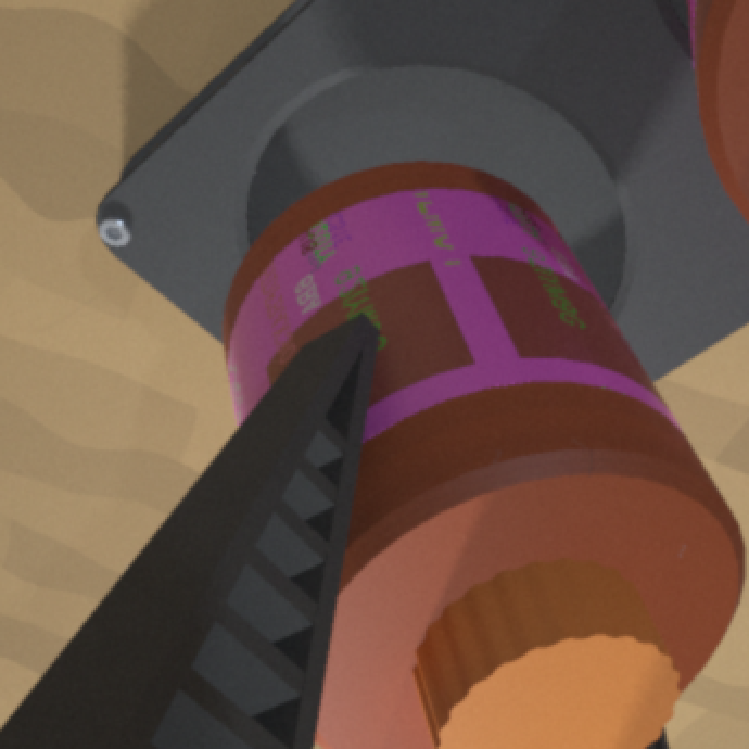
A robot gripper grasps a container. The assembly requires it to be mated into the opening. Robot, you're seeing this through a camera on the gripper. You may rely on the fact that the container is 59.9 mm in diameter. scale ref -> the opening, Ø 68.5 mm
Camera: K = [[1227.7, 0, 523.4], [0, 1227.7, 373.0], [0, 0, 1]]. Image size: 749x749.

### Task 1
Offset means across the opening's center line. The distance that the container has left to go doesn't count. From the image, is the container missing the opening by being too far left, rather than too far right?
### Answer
Yes

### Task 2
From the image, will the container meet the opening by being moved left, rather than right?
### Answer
No

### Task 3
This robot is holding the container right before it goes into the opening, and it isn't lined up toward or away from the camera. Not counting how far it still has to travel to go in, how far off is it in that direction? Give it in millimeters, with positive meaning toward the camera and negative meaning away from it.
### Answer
-3.0 mm

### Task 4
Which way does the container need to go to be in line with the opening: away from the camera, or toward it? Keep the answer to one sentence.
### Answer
It needs to go toward the camera.

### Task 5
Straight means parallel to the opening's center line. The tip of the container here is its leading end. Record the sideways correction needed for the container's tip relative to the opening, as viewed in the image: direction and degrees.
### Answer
Right, 20°

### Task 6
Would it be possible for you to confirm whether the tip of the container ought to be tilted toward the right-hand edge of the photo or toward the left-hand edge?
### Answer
It ought to be tilted toward the right-hand edge.
